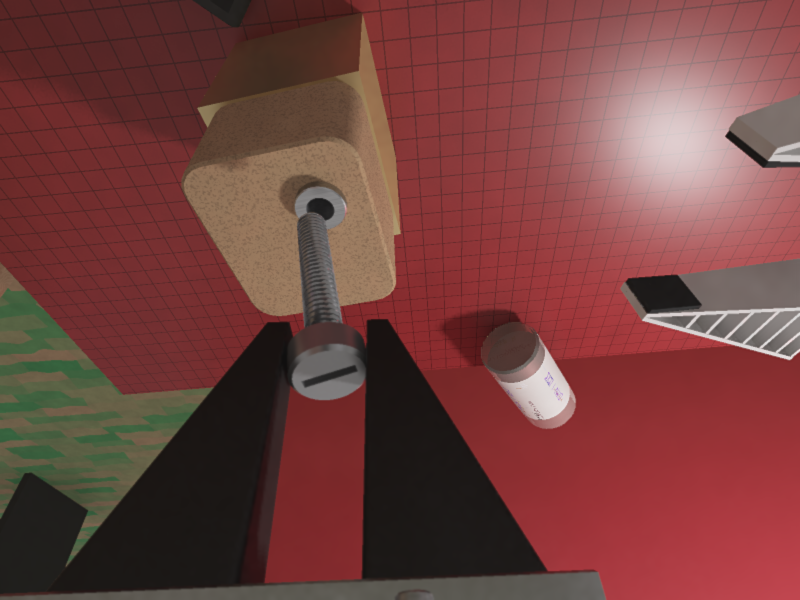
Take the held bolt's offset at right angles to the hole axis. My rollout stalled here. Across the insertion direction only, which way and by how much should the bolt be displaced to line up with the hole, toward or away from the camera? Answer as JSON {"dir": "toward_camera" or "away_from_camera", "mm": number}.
{"dir": "away_from_camera", "mm": 3.4}
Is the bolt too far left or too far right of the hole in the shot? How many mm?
Left, 2.3 mm
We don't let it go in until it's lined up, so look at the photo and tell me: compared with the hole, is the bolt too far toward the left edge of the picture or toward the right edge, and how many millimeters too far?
Toward the left edge, 2.3 mm
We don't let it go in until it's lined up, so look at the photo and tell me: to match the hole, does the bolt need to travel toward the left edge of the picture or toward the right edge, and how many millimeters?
Toward the right edge, 2.3 mm
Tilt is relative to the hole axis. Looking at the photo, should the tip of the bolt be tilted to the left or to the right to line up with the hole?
To the right.
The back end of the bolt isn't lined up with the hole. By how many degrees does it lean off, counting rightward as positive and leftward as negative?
+8°
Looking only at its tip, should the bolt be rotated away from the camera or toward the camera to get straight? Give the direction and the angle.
Toward the camera, 8°
